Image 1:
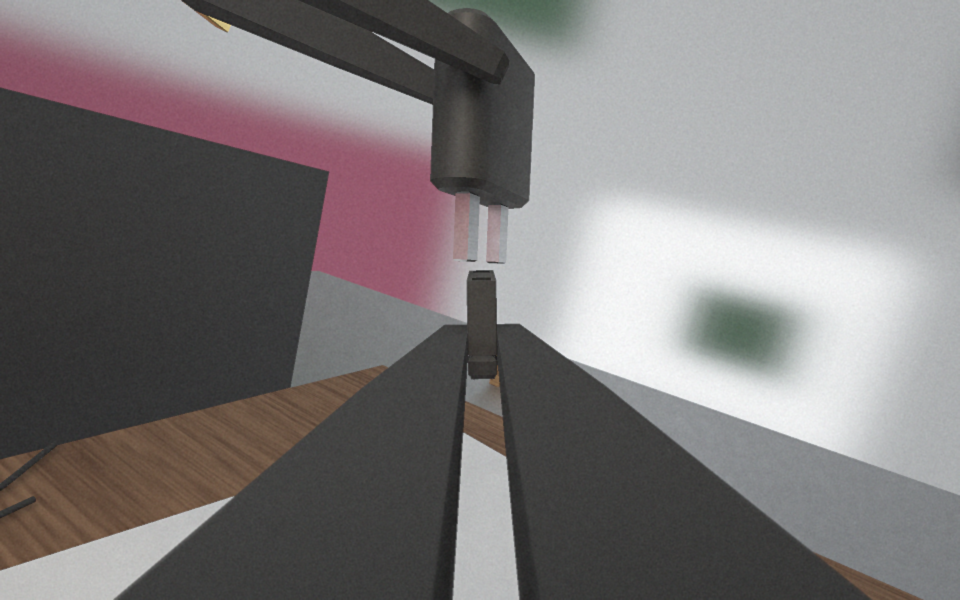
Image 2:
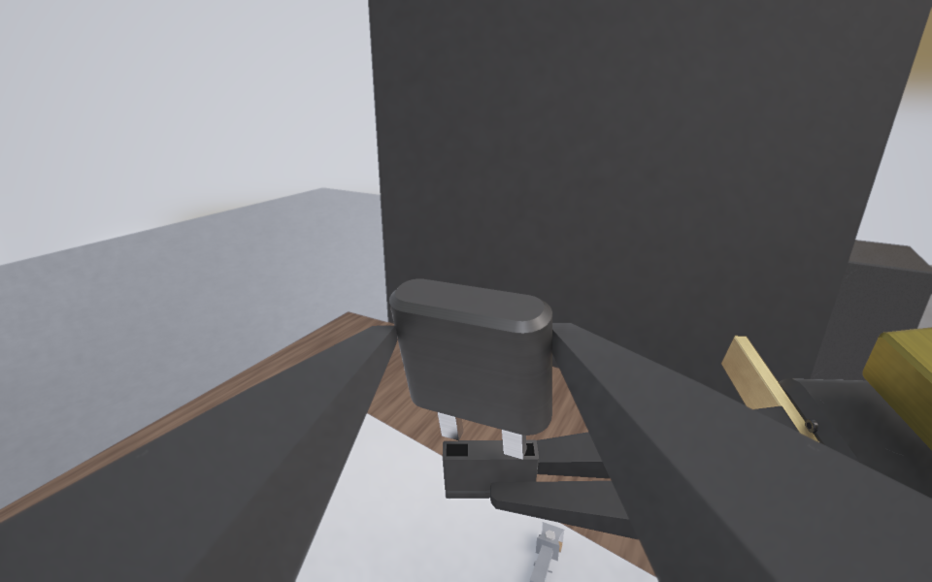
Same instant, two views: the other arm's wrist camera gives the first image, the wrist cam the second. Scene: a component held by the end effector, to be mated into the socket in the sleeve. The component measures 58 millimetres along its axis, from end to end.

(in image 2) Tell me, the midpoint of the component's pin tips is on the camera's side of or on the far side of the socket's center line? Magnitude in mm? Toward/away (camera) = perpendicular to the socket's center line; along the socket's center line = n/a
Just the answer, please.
0 mm
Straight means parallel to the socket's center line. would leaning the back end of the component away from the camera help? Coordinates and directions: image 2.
no
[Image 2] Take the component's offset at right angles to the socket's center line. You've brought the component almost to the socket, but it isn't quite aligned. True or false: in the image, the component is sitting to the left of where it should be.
True
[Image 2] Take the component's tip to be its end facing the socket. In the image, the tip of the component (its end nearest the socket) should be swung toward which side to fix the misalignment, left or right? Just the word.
left
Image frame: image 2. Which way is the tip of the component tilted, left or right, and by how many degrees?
Right, 5 degrees
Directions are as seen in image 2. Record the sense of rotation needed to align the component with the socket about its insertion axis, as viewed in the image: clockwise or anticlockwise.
anticlockwise
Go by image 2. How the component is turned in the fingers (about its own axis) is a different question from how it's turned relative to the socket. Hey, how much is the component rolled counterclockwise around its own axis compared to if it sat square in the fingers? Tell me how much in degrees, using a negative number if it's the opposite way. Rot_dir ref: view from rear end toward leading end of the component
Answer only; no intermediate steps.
-23
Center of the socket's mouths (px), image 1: x=481, y=275
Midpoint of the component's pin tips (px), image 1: x=481, y=262
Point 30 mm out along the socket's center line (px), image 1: x=479, y=162
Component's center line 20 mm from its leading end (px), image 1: x=484, y=189
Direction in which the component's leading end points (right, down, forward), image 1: [-0.04, 1.00, 0.05]
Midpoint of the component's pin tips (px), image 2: x=483, y=443
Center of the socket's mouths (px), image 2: x=490, y=449
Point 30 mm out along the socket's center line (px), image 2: x=491, y=388
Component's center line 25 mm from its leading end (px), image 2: x=476, y=389
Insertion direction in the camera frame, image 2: [0.02, 0.81, 0.59]
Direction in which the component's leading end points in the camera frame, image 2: [0.10, 0.83, 0.54]
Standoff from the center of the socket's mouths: 3 mm
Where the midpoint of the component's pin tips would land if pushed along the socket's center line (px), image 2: x=483, y=449
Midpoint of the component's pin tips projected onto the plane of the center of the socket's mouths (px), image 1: x=482, y=274
